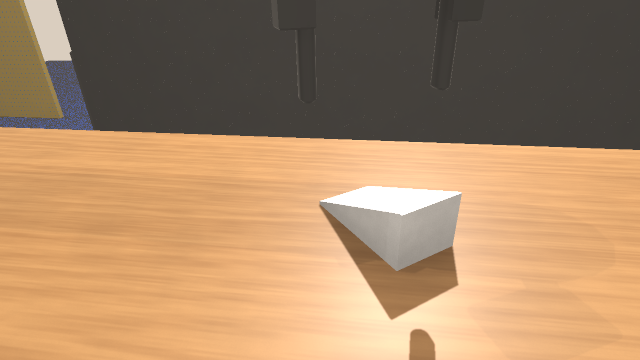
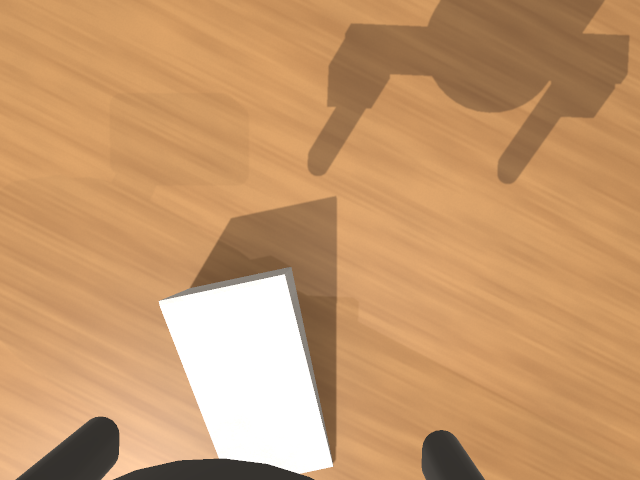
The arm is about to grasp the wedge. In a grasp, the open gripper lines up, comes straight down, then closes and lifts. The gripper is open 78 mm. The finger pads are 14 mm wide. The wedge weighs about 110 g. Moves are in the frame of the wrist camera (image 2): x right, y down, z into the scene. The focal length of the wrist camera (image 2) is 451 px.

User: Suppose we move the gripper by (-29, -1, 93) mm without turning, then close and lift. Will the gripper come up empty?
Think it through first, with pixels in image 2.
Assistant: Open fingertips: (148, 350) and (315, 357)
Their height above the table: 15 mm
Way in: clear.
The fingers overlap it by 20 mm from their tips.
Width at the pads: 54 mm
Once gripped, the pads press on it about 15° from head-on.
Weight: about 110 g
Center of mass: (250, 355), 2 mm horizontally from the middle of where it's gripped
The pads can hold that.
Answer: No
